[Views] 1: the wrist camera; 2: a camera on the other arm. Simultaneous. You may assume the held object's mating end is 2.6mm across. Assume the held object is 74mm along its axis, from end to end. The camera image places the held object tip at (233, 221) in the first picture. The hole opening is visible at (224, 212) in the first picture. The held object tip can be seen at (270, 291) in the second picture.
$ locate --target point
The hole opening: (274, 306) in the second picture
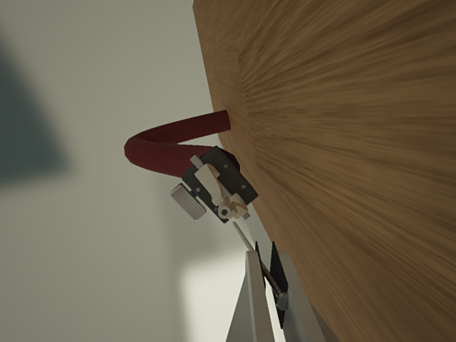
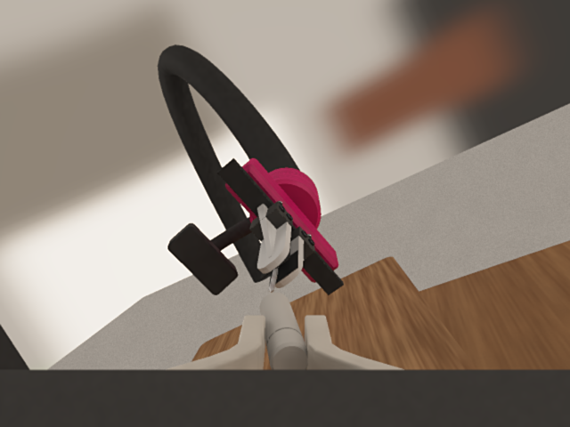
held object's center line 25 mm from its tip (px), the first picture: (243, 237)
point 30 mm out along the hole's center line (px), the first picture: (223, 225)
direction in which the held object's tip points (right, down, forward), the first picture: [-0.21, -0.13, 0.97]
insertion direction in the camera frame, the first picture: [0.00, -0.10, 0.99]
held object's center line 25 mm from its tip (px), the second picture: (273, 279)
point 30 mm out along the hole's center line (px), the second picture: (266, 277)
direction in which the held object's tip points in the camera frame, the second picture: [-0.02, 0.04, -1.00]
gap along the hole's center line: 2.96 cm
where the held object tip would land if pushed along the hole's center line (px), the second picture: (279, 323)
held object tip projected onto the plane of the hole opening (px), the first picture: (232, 209)

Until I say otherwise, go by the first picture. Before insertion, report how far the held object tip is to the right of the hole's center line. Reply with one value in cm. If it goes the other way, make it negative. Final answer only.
0.63

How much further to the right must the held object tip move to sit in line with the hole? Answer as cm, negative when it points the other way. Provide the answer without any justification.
-0.63

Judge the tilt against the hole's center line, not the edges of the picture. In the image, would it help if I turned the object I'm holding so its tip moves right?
Yes

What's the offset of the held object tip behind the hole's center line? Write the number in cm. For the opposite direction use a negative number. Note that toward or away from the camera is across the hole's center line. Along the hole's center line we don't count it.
-0.30

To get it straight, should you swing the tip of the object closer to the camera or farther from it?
farther

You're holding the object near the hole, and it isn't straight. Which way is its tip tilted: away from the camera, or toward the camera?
toward

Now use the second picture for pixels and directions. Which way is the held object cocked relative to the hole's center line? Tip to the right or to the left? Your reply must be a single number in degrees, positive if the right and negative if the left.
-7.0
